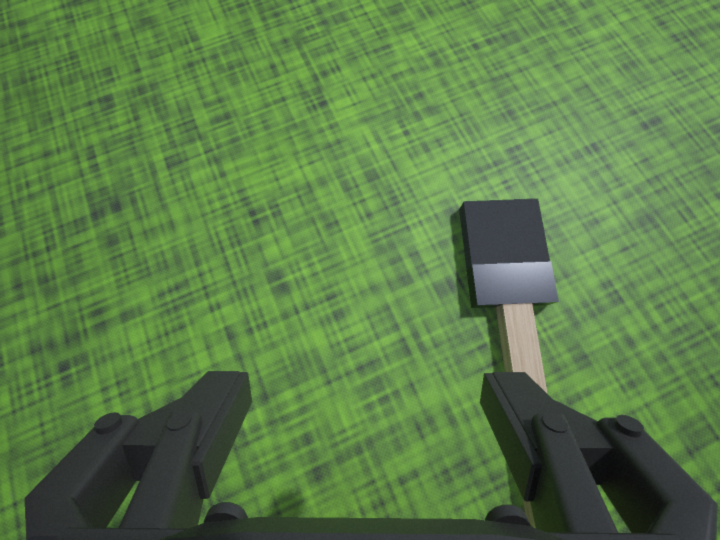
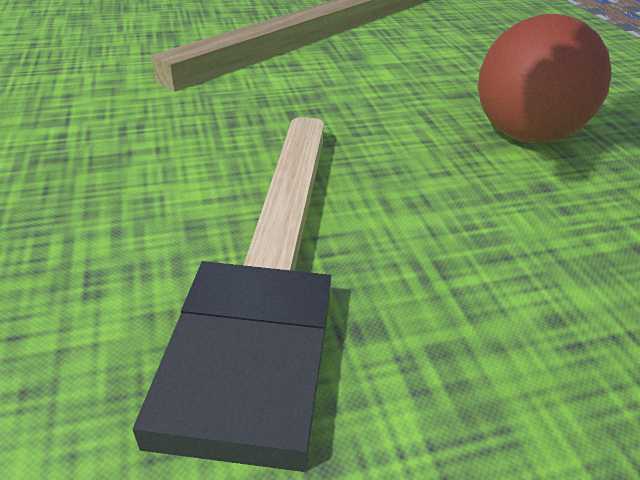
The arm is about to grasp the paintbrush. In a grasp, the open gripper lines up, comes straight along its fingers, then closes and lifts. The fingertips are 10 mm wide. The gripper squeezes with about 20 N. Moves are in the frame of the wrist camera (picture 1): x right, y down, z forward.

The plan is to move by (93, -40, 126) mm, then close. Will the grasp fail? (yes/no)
no

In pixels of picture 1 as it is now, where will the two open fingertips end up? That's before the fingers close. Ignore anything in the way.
(457, 258) and (555, 257)

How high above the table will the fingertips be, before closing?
11 mm

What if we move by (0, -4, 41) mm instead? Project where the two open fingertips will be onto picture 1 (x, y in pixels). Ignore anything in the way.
(284, 339) and (443, 339)

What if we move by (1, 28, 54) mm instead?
(294, 407) and (439, 407)

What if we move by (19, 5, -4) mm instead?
(316, 410) and (557, 411)

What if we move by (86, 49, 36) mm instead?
(507, 482) and (675, 484)
